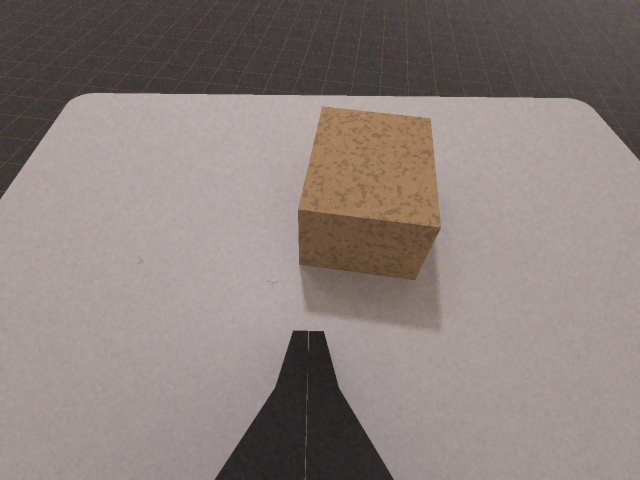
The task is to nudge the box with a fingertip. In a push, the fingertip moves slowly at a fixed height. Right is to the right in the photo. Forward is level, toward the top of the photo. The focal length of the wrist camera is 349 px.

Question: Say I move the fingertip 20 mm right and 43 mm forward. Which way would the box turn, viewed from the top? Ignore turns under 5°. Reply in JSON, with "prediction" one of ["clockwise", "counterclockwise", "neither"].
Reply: {"prediction": "neither"}
